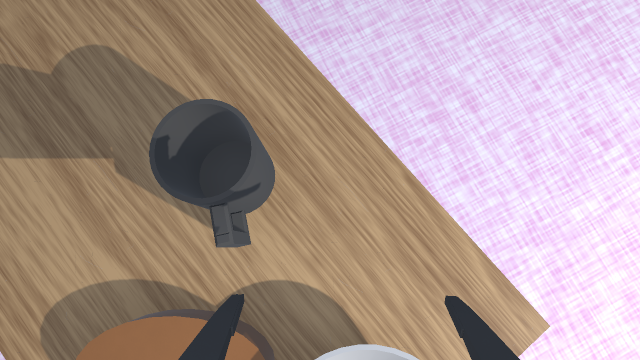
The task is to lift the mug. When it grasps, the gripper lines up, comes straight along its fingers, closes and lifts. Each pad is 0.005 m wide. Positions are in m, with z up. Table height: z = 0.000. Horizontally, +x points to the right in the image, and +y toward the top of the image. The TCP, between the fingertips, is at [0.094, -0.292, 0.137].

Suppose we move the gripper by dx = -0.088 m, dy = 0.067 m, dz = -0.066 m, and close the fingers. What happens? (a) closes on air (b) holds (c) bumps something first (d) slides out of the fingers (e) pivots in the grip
b

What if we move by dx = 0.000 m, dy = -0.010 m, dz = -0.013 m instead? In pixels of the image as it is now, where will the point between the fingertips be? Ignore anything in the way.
[343, 314]

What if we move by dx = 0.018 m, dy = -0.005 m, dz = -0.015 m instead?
[376, 303]

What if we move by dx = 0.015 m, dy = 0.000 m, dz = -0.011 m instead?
[371, 295]

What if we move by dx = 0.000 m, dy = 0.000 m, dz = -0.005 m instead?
[343, 296]

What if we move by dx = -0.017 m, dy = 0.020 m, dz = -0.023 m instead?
[311, 256]

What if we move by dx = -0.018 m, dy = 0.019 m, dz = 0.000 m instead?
[308, 259]

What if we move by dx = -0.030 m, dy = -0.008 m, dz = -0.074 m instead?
[295, 296]

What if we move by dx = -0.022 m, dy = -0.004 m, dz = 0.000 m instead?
[299, 306]
